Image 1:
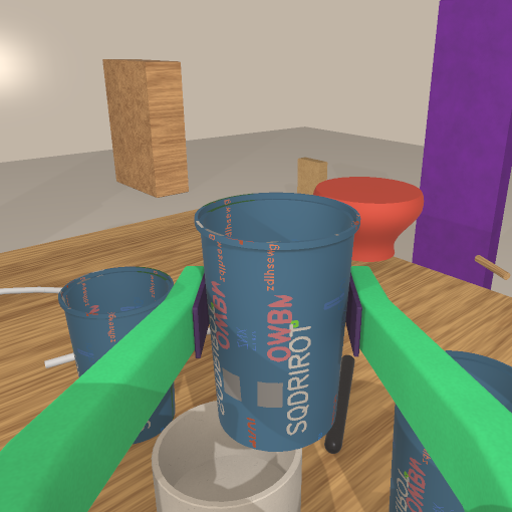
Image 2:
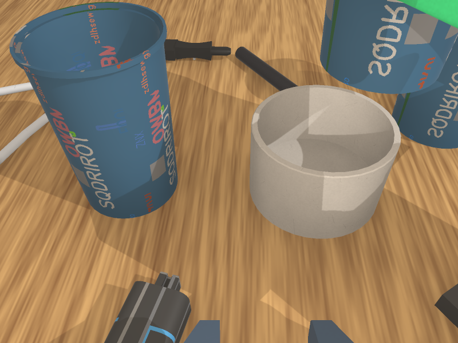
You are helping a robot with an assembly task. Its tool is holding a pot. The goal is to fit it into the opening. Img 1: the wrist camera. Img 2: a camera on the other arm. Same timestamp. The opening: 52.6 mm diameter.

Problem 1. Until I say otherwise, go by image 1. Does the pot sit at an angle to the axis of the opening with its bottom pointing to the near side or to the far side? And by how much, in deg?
0°
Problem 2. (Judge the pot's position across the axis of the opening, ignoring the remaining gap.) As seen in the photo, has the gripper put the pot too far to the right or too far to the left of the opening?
It has put it too far to the right.
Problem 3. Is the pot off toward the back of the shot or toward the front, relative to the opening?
Toward the front
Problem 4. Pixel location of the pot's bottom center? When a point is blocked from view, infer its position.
(277, 408)
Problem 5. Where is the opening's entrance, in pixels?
(228, 445)
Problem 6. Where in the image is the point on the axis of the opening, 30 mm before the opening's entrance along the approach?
(225, 380)
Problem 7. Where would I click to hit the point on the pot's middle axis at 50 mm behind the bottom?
(277, 283)
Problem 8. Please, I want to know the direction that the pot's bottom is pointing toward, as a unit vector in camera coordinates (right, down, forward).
[-0.02, 0.93, 0.36]
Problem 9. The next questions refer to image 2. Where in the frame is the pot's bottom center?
(378, 61)
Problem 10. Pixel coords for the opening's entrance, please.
(324, 124)
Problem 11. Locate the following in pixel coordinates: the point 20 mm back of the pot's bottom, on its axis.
(393, 7)
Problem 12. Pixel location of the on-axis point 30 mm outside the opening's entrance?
(337, 55)
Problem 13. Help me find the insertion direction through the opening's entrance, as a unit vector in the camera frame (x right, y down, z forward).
[0.02, 0.70, 0.71]
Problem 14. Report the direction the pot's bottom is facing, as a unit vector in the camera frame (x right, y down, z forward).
[0.02, 0.70, 0.71]
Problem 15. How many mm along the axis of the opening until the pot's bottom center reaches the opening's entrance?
22.2 mm
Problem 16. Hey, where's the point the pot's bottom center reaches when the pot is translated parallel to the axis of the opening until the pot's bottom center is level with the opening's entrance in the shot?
(364, 110)
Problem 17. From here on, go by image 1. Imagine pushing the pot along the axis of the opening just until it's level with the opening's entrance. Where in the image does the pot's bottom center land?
(277, 456)
